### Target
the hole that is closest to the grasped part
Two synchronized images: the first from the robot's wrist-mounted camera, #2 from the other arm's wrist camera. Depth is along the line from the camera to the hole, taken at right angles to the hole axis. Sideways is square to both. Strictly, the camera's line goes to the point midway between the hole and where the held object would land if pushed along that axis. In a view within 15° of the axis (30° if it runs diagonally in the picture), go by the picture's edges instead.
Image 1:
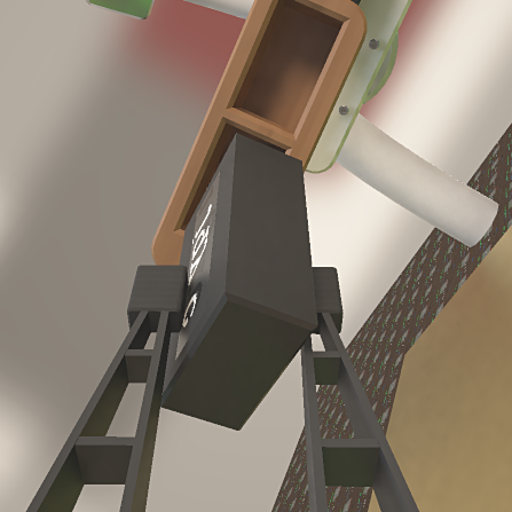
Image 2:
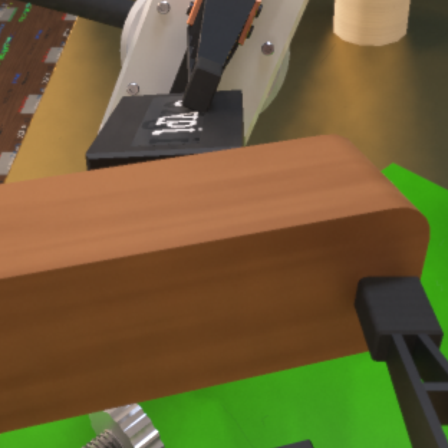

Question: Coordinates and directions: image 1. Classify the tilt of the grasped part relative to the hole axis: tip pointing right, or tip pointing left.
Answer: Left
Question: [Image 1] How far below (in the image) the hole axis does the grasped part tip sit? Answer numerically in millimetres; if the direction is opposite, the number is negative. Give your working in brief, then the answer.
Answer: Tip at [241, 194], hole at [231, 190]
Gap along the axis ≈ 17.2 mm
Pushed straight in, it lands at [248, 187]
Its miss has a component of 3.2 px up in the image
Scale that way ≈ 3.37 px/mm
Offset = 3.2 / 3.37 = 0.9 mm
Answer: -0.9
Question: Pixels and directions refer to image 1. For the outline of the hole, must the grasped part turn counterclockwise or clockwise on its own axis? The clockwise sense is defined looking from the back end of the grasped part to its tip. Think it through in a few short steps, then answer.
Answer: Across its tip, its midline runs from [212, 183] to [269, 206]
Matched to the hole, that would run from [212, 184] to [270, 204]
So it's rolled about 3° clockwise
Answer: Counterclockwise
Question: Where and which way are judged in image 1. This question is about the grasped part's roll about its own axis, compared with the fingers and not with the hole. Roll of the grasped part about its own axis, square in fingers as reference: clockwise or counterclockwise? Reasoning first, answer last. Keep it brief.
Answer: Across its tip, its midline runs from [212, 183] to [269, 206]
Square in the fingers, that would run from [210, 194] to [273, 195]
So it's rolled about 25° clockwise
Answer: Clockwise
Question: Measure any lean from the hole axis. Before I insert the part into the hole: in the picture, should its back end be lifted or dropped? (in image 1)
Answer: Lifted
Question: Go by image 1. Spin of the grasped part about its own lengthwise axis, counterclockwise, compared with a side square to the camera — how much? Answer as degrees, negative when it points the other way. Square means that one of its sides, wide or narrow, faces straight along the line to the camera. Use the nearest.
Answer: -23
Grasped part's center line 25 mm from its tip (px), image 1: [238, 253]
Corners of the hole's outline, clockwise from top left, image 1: [225, 122], [286, 150], [238, 256], [179, 229]
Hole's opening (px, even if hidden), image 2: [205, 219]
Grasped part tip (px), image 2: [165, 192]
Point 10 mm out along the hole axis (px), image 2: [189, 191]
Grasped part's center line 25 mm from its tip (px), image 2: [174, 159]
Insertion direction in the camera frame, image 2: [0.27, 0.51, -0.82]
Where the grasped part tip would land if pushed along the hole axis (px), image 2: [190, 238]
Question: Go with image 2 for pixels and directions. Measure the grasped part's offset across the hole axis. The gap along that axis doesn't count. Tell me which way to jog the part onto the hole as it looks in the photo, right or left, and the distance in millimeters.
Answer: Right, 4.5 millimeters
